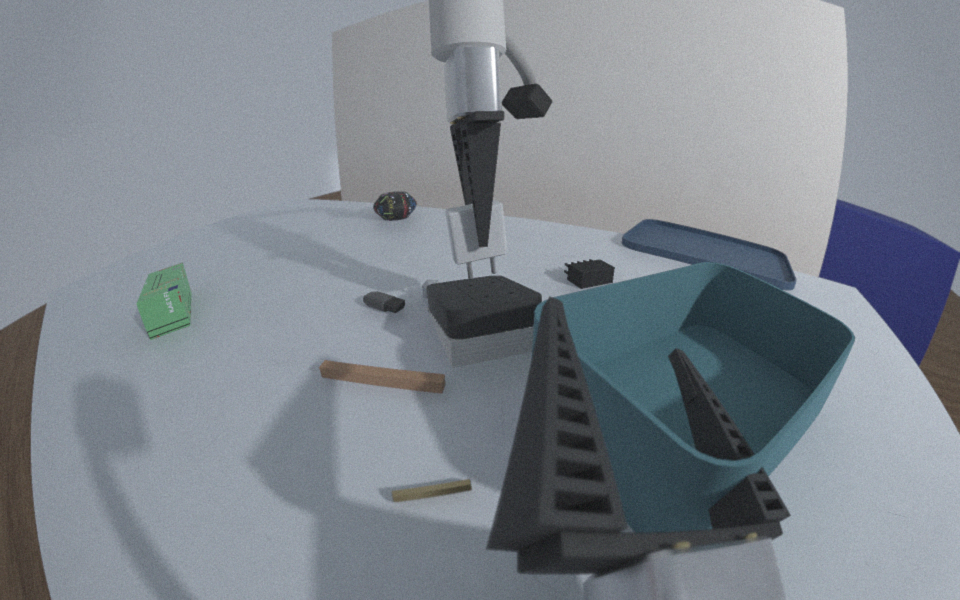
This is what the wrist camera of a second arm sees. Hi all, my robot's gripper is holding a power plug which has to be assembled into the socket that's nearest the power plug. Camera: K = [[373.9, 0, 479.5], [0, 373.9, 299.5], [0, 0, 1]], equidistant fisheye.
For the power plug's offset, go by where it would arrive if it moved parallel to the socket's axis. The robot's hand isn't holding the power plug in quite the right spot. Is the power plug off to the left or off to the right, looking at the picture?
It's off to the right.

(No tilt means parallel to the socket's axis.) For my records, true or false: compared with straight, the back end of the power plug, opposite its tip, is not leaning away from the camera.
True

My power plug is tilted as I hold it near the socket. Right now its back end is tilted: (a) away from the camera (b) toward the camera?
b
